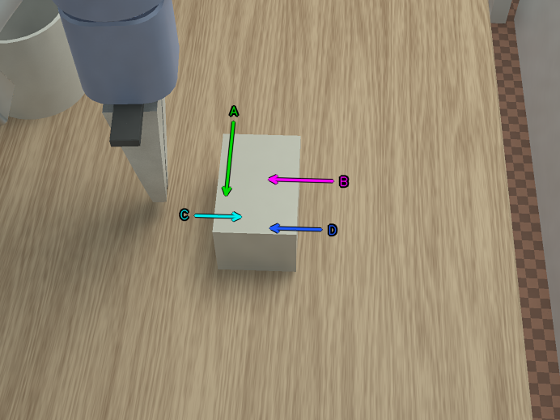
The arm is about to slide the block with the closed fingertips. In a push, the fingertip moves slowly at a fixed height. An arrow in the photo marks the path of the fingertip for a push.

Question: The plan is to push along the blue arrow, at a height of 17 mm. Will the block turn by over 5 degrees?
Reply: Yes
